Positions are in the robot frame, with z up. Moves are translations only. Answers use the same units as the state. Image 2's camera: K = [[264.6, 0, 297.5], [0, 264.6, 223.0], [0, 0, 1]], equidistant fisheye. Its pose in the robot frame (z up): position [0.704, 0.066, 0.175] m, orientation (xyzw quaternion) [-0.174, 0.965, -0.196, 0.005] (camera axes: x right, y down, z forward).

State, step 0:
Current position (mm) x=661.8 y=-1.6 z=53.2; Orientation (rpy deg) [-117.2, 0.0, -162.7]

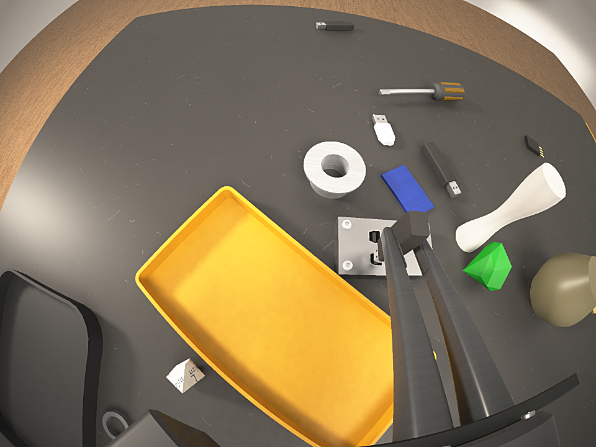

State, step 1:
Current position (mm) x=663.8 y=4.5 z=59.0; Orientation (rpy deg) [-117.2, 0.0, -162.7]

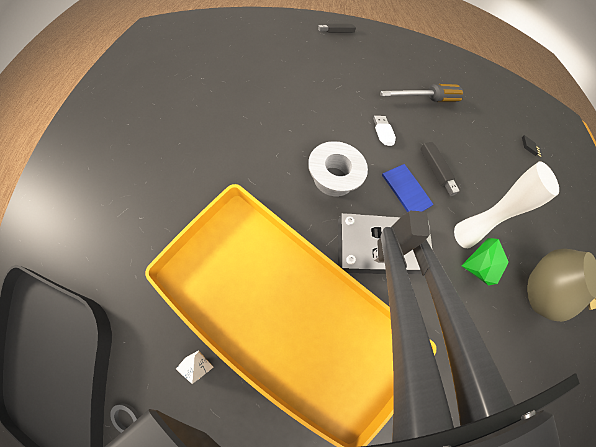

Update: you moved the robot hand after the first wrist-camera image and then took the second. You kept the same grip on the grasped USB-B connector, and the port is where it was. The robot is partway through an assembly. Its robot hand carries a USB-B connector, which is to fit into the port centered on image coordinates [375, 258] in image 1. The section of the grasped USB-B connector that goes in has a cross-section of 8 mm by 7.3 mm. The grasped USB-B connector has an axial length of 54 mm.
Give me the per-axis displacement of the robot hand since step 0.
x=2.0 y=6.1 z=5.8
